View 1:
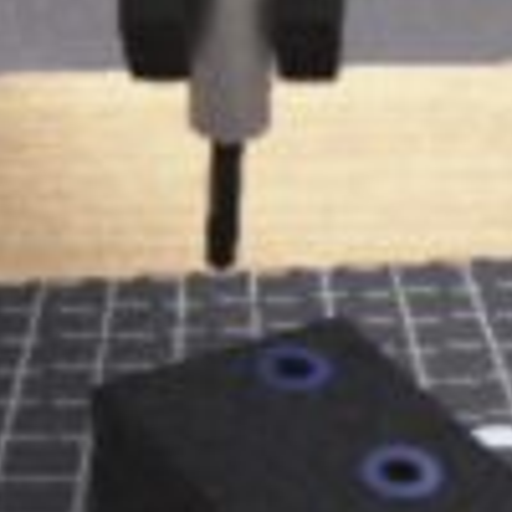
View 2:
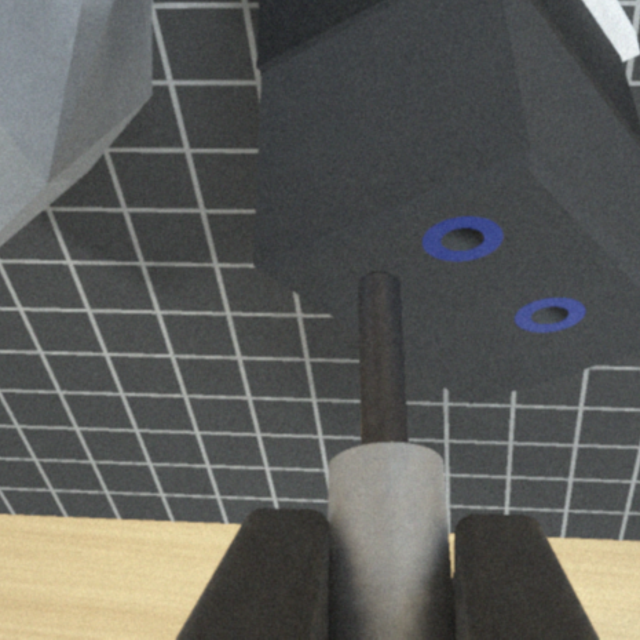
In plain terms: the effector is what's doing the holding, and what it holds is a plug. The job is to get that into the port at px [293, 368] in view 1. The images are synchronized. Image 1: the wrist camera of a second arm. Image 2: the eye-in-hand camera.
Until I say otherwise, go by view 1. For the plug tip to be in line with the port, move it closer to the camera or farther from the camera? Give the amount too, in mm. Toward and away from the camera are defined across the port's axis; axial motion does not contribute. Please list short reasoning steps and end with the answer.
View 1: leading end at x=220, y=264, port at x=293, y=368
View 2: leading end at x=378, y=278, port at x=462, y=239
Let g be the gap along the axis, d the offset away from view 1's camera, and s the offset to the right in view 1
s ≈ -9.4 mm
In view 1 it looks 11.1 mm out along the axis: 0.82 g + 0.57 d + 0.02 s = 11.1
In view 2 it looks 2.8 mm out along the axis: 0.85 g - 0.53 d + 0.07 s = 2.8
Solving: g = 8.7 mm, d = 7.4 mm
Answer: Closer, 7.4 mm

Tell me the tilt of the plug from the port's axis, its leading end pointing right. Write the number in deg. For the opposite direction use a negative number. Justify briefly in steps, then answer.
Leading end at x=220, y=264
30 mm back along its center line: x=233, y=24
If it were straight, that would be at x=237, y=29
The difference has a component of 4.2 px left
At about 9.22 px/mm, that's 4.2 / 9.22 = 0.5 mm
Its rear end leans asin(0.5 / 30) = 1° that way, so its leading end points right
Answer: 1

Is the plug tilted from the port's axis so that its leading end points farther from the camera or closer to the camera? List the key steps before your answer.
If it were straight, the plug would be seen about 58° from end-on
It's seen about 61° from end-on
Its rear end leans 61 - 58 = 3° farther from the camera, so its leading end points closer to the camera
Answer: Closer

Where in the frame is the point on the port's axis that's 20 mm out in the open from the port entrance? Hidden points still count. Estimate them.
x=308, y=218

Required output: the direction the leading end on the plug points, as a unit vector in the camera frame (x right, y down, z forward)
[-0.07, 0.90, 0.43]

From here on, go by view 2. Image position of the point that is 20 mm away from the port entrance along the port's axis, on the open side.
x=484, y=421

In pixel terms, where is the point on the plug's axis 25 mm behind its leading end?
x=389, y=555

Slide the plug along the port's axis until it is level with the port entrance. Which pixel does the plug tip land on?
x=374, y=203

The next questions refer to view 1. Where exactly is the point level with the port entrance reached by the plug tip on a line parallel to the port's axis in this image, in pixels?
x=216, y=326

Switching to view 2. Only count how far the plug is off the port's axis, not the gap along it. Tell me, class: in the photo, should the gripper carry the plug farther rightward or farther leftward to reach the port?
It should carry it farther rightward.

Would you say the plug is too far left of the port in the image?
Yes

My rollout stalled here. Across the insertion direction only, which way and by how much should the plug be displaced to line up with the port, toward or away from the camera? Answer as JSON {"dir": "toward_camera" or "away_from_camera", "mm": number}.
{"dir": "away_from_camera", "mm": 8.0}
